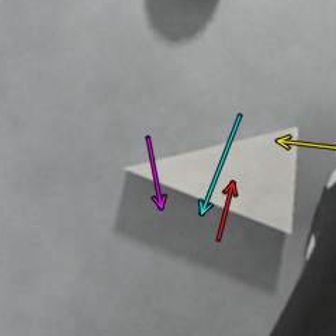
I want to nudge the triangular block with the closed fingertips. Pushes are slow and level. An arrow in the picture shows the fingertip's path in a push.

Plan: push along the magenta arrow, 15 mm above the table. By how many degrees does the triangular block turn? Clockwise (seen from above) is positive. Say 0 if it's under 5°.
-34

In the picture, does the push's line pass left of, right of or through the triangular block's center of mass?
Left of it

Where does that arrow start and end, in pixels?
From (147, 137) to (161, 207)
